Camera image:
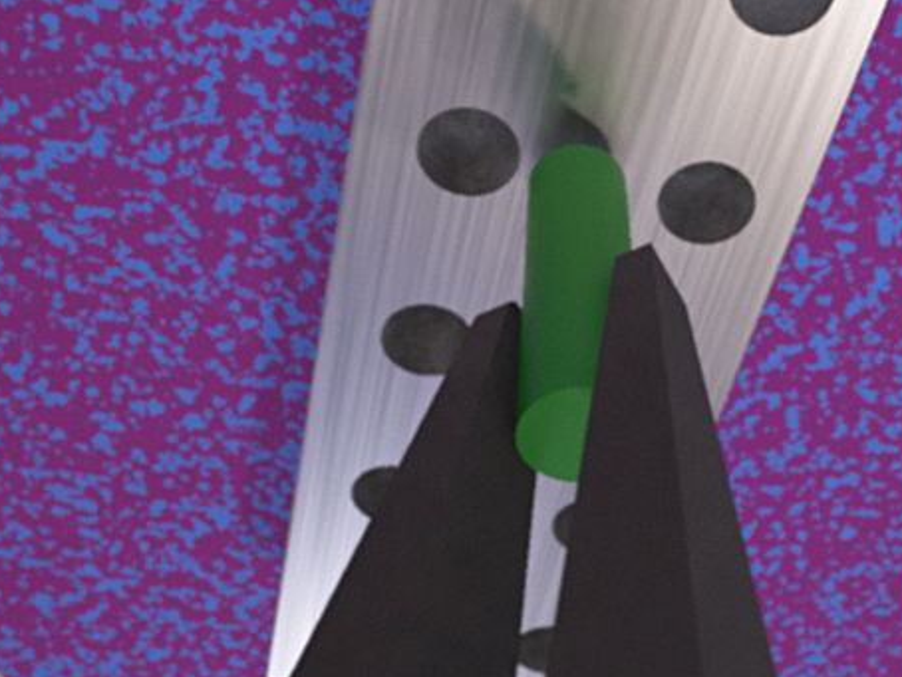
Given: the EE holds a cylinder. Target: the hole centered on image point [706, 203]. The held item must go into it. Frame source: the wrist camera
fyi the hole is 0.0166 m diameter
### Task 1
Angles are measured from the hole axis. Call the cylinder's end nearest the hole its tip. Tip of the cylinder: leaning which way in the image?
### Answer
Left
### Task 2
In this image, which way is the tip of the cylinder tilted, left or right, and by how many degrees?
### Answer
Left, 2 degrees
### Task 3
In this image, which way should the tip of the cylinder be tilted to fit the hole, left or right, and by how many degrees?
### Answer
Right, 2 degrees
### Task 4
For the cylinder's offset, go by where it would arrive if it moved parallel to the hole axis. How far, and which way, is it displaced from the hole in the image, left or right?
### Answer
21 mm left
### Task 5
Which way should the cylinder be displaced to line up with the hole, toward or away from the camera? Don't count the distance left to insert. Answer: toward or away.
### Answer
away
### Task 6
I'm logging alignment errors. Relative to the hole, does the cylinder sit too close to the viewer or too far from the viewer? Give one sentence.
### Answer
It sits too close to the viewer.
